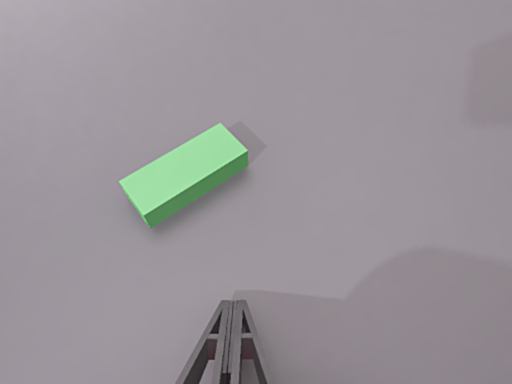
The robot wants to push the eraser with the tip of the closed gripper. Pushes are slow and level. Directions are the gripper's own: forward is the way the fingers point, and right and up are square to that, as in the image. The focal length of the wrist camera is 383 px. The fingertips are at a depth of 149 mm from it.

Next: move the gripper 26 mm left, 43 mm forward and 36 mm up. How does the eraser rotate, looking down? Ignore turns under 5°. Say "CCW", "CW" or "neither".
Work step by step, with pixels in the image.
The push goes from (233, 306) to (180, 186).
In the image, it goes mostly up.
The center of mass is at (187, 173).
The push's line passes left of the center of mass.
Pushing up, left of the center of mass, turns it clockwise.
Answer: CW
